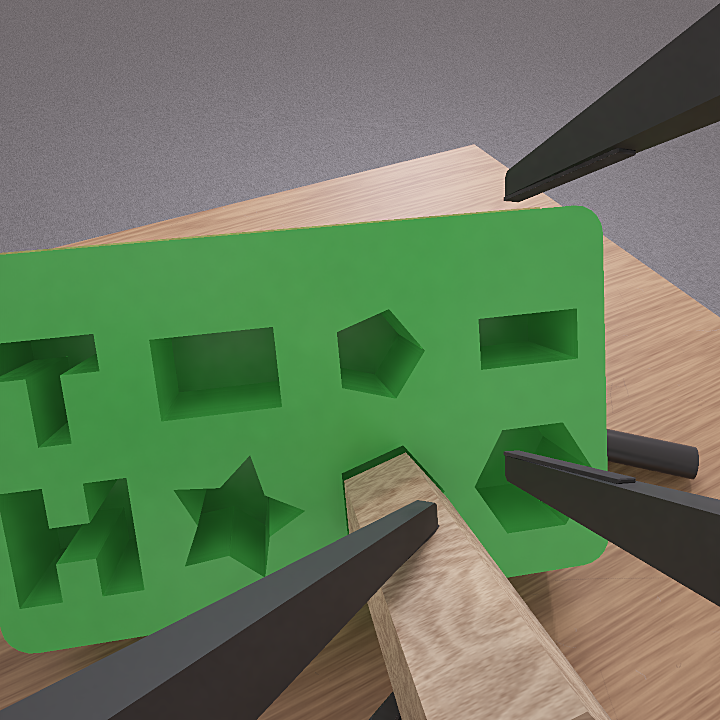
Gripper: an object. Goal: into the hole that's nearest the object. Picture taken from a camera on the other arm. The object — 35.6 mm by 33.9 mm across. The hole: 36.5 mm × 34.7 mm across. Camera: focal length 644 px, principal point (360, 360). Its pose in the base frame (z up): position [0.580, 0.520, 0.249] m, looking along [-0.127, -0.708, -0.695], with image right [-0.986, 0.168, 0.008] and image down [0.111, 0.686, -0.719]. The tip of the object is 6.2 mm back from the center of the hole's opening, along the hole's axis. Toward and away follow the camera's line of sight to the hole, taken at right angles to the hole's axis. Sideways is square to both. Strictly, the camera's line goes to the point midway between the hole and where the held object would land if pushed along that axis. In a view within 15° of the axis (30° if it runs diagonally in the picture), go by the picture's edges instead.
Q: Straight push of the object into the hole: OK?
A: Yes. It's lined up and straight, so slide it straight in.
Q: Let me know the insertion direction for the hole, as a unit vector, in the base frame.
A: [0.00, -0.83, -0.56]
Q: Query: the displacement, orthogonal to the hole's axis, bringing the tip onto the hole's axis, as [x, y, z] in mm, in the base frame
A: [-0.3, 0.0, 0.1]
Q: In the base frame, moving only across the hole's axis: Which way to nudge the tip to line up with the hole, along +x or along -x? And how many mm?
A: -x, 0.3 mm
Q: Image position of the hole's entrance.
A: (390, 498)
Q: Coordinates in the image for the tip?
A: (392, 506)
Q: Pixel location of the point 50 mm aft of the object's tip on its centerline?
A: (431, 582)
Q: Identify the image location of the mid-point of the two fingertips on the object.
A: (435, 586)
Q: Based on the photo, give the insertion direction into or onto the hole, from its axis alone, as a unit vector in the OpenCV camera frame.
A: [-0.14, -0.17, 0.98]
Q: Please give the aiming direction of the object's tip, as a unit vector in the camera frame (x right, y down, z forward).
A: [-0.15, -0.17, 0.98]
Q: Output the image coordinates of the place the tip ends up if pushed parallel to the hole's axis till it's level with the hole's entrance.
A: (389, 499)
